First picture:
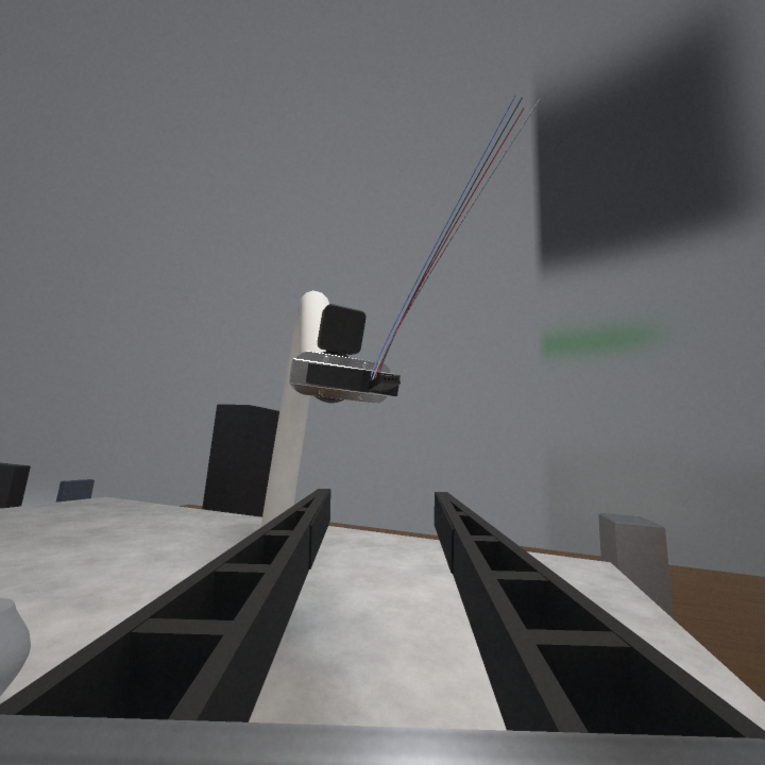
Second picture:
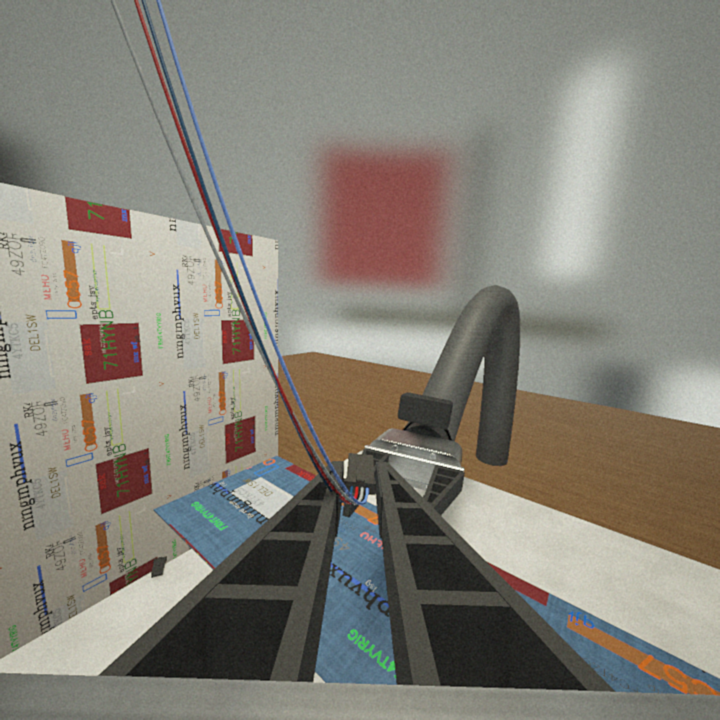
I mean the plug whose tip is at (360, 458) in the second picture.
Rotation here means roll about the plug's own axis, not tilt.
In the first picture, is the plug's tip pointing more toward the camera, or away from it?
toward
